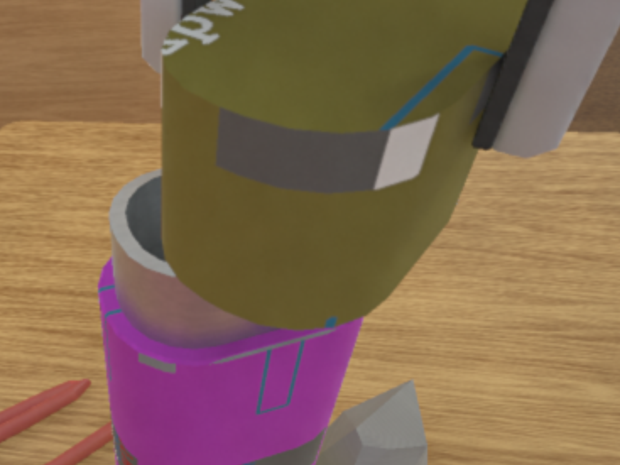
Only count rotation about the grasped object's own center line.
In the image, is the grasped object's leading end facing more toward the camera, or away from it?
Away
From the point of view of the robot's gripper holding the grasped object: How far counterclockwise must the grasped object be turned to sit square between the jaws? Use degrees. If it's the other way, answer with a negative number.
+11
